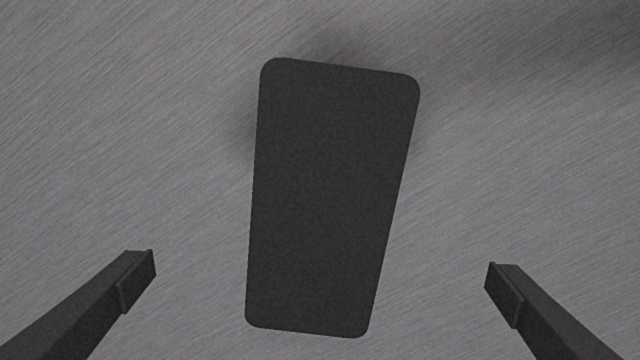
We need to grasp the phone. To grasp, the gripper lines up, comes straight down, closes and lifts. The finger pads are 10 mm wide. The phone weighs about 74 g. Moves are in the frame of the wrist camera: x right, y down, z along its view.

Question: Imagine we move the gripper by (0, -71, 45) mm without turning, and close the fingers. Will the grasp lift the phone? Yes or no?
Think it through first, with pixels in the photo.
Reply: Open fingertips: (203, 81) and (438, 89)
Their height above the table: 3 mm
Way in: clear.
The fingers overlap it by 6 mm from their tips.
Width at the pads: 70 mm
Once gripped, the pads press on it head-on.
Weight: about 74 g
Center of mass: (321, 215), 65 mm horizontally from the middle of where it's gripped
The pads can hold that.
Answer: Yes

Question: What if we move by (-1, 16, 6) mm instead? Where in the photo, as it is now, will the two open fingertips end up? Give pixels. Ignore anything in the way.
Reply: (159, 305) and (474, 317)

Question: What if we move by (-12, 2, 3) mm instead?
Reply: (124, 265) and (446, 277)

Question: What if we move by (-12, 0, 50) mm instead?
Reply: (180, 236) and (408, 244)
